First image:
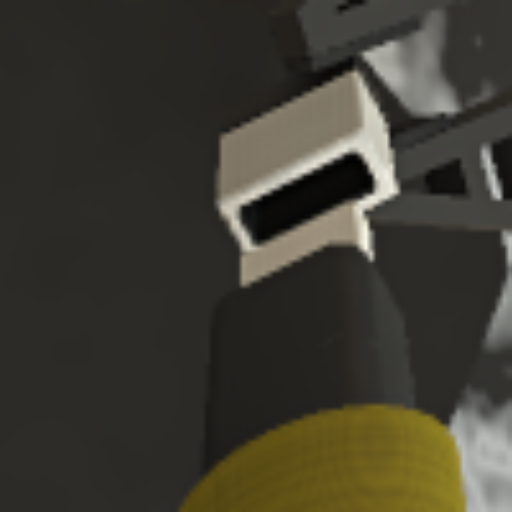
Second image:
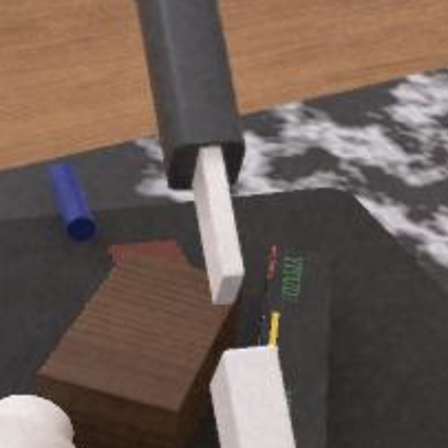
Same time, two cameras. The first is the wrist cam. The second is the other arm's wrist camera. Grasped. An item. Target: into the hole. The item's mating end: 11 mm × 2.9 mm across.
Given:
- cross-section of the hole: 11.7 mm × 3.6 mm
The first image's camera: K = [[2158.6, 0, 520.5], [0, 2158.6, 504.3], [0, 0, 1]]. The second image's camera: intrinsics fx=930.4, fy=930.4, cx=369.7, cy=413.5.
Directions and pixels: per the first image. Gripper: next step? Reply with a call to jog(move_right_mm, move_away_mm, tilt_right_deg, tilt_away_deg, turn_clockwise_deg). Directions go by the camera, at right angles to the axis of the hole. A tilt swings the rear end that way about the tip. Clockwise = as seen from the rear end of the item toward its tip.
jog(0.3, 0.0, 0, 0, 0)
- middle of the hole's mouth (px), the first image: [307, 199]
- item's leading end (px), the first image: [305, 240]
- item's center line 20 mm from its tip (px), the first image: [308, 332]
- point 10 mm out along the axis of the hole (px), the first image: [308, 238]
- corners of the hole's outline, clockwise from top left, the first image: [239, 211], [356, 153], [375, 187], [258, 245]
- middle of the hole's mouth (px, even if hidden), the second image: [241, 364]
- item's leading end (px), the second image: [228, 290]
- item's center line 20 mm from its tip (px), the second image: [203, 155]
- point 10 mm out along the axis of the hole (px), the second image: [228, 293]
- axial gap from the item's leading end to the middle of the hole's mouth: 11 mm
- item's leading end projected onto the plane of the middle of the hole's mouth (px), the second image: [242, 365]
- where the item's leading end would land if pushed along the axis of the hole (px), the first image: [303, 199]
